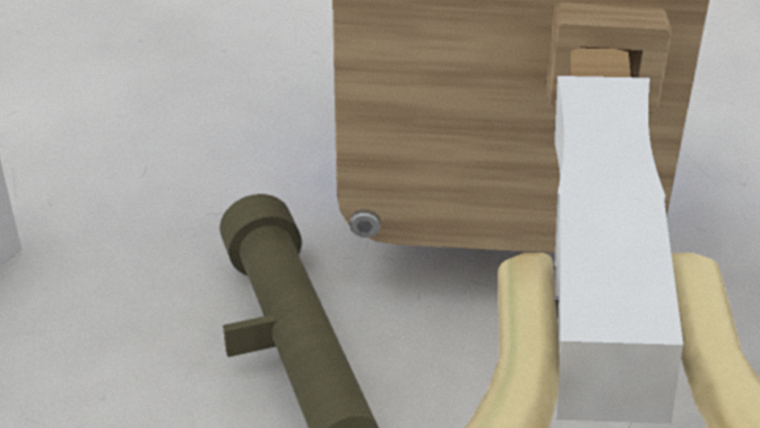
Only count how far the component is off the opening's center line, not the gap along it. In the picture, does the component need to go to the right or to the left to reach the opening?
It needs to go to the right.

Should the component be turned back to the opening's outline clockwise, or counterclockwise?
clockwise

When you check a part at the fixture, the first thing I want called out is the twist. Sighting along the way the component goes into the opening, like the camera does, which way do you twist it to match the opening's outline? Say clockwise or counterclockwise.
clockwise

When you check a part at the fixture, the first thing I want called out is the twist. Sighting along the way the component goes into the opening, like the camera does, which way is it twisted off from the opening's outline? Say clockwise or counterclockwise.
counterclockwise

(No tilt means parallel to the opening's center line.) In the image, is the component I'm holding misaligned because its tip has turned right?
Yes

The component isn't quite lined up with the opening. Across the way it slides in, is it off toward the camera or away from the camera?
toward

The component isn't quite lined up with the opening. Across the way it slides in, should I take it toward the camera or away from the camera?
away

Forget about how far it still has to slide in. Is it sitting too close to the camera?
Yes
